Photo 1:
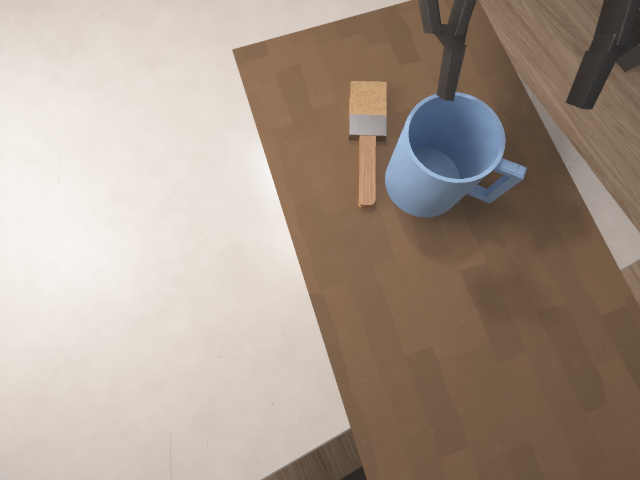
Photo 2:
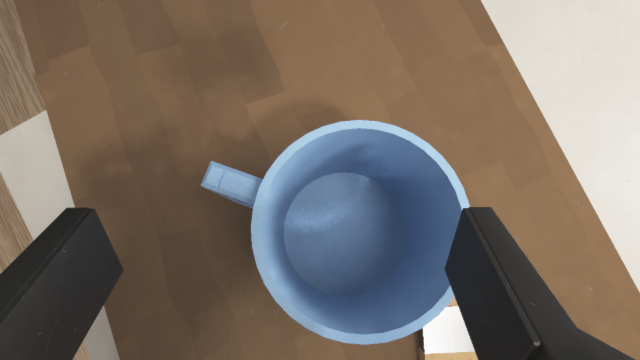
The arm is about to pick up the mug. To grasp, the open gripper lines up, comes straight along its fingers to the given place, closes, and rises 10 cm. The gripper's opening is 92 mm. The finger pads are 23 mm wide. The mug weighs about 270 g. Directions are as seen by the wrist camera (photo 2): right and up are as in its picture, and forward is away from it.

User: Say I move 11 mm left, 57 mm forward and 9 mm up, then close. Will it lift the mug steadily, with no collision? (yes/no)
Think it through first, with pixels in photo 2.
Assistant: Open fingertips: (163, 196) and (377, 195)
Their height above the table: 87 mm
Way in: clear.
The fingers overlap it by 28 mm from their tips.
Width at the pads: 10 mm
Once gripped, the pads press on it about 15° from head-on.
Weight: about 270 g
Center of mass: (339, 227)
The pads can hold that.
Answer: yes

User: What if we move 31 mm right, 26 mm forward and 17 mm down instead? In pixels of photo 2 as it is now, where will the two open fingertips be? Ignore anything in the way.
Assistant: (244, 278) and (514, 277)

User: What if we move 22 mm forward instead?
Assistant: (149, 229) and (427, 228)
